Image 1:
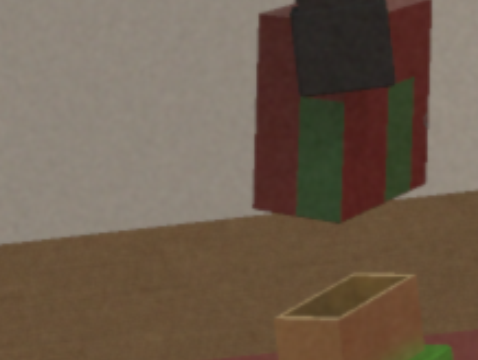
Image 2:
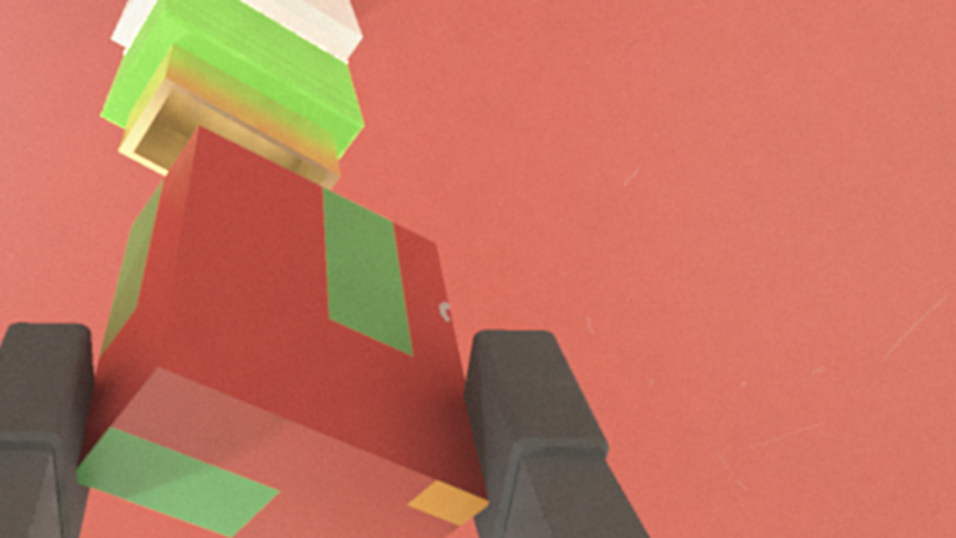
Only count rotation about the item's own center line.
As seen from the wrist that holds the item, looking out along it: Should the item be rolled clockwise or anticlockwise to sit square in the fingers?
Anticlockwise

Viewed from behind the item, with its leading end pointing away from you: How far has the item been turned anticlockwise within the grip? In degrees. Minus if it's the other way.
-29

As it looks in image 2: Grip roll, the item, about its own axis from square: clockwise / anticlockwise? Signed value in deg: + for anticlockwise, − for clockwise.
-29
